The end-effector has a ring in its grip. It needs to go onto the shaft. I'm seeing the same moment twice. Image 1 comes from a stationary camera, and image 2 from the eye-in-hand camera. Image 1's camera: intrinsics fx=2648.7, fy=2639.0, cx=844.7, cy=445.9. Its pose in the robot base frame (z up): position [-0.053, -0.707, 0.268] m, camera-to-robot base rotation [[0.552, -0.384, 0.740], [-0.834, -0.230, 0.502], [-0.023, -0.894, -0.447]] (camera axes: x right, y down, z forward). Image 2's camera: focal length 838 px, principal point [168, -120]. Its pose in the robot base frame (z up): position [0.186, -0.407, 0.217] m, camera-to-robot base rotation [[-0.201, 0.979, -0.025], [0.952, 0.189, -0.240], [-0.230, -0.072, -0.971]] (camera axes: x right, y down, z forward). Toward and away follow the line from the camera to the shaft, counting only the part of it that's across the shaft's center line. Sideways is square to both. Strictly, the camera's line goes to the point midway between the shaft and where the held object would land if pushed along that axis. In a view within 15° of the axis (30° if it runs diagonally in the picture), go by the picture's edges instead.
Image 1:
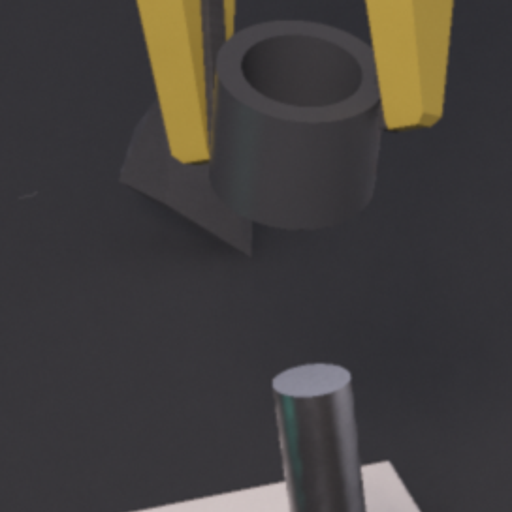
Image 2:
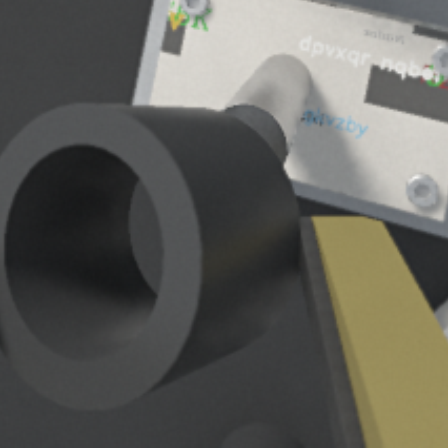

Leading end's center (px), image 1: [291, 178]
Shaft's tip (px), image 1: [311, 380]
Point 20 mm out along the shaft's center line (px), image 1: [297, 265]
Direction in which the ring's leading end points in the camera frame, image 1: [-0.21, 0.71, 0.67]
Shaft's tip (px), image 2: [245, 146]
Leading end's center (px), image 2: [196, 225]
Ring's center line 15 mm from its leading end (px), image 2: [117, 241]
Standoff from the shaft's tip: 34 mm
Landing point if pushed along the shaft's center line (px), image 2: [241, 150]
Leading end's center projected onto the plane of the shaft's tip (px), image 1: [316, 379]
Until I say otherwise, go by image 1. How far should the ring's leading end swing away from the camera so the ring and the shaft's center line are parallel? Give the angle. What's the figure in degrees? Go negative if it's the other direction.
-20
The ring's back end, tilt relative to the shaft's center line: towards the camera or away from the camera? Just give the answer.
Towards
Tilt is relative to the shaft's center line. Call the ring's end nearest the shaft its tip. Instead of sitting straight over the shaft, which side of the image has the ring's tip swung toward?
Left
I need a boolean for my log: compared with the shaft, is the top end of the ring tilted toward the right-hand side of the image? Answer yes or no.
yes
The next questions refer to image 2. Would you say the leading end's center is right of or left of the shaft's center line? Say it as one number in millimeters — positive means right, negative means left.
0
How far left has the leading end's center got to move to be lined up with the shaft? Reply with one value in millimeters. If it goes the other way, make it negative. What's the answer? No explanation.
0
